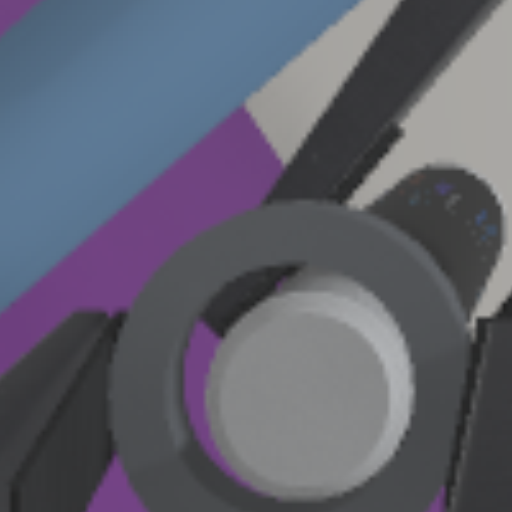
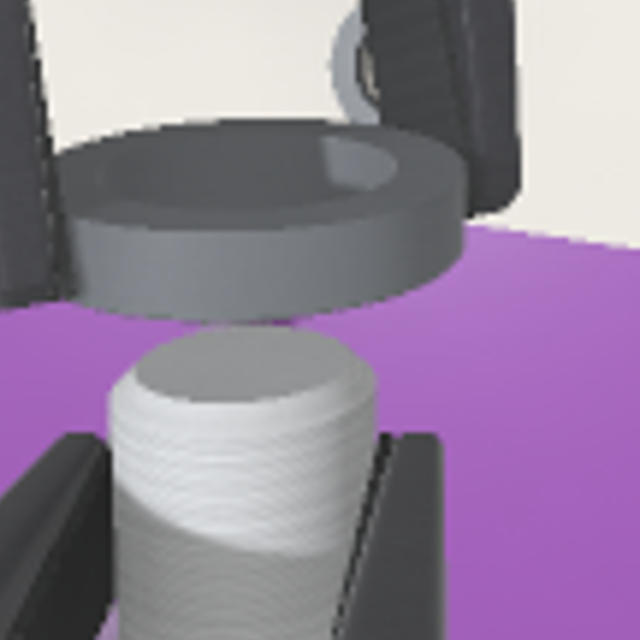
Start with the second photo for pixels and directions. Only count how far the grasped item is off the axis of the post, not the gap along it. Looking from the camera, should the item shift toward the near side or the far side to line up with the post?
Far side
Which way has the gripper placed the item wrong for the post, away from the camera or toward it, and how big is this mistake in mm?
Toward the camera, 4.8 mm.
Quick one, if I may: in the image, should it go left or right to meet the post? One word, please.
left
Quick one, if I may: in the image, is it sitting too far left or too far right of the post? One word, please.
right
